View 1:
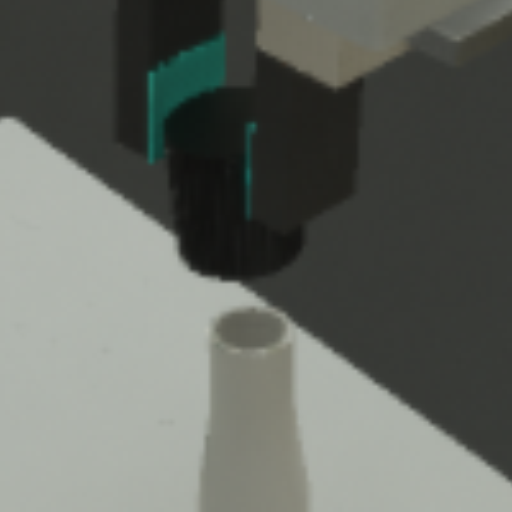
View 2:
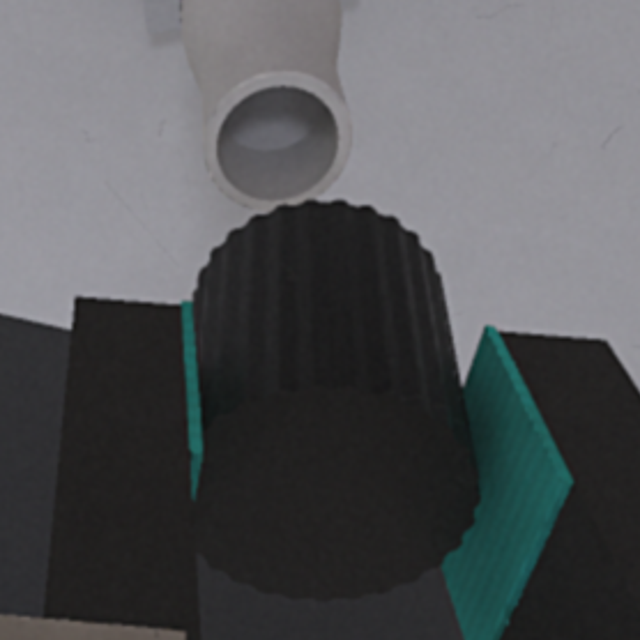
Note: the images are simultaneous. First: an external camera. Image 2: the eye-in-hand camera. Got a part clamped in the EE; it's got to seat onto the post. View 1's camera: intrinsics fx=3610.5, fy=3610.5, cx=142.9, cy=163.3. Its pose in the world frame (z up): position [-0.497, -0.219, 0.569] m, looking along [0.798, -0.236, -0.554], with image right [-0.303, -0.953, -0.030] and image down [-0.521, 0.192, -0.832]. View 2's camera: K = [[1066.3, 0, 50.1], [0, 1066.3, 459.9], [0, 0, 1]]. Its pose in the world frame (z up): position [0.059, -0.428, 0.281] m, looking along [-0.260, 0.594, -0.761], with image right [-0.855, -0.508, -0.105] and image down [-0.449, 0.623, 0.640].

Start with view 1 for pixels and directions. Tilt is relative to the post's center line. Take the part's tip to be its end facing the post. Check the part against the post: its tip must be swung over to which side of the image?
Left

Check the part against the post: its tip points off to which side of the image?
Right

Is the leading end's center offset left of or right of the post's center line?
Left

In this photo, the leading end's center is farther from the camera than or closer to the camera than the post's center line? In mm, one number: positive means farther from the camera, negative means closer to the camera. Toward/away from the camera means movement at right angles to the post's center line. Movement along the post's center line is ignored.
-6.4

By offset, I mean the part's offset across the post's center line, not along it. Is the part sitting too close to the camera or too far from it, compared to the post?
Too close
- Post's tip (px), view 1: (251, 329)
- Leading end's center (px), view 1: (241, 244)
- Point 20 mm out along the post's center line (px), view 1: (249, 241)
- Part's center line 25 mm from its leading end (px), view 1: (228, 130)
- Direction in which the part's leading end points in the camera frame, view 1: [0.11, 0.83, 0.55]
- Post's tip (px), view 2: (277, 145)
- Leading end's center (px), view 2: (314, 308)
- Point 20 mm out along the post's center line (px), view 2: (288, 232)
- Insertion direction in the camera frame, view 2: [0.11, -0.64, 0.76]
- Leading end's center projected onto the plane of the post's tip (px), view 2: (296, 196)
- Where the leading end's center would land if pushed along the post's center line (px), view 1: (243, 349)

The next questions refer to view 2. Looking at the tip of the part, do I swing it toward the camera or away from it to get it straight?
Away

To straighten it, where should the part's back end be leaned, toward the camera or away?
It should be leaned toward the camera.

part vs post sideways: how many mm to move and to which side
1.3 mm, left

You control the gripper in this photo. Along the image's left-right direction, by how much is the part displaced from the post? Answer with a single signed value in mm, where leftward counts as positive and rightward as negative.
-1.3 mm
